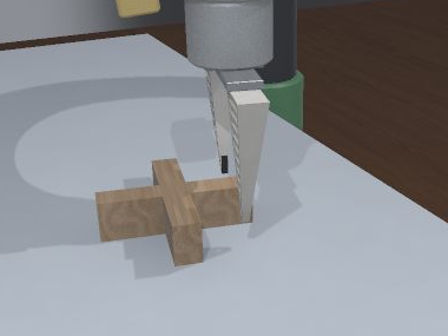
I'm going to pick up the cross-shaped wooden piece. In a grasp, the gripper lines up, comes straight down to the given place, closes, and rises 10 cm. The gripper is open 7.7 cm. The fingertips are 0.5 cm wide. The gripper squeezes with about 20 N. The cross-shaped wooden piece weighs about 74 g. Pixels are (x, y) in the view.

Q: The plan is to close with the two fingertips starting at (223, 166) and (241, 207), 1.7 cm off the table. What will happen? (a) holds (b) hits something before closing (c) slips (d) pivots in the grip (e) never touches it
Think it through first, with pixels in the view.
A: Way in: clear.
The fingers overlap it by 1.4 cm from their tips.
Width at the pads: 2.1 cm
Once gripped, the pads press on it about 15° from head-on.
Weight: about 74 g
Center of mass: (175, 207), 4.6 cm horizontally from the middle of where it's gripped
The pads can hold that.
Answer: a
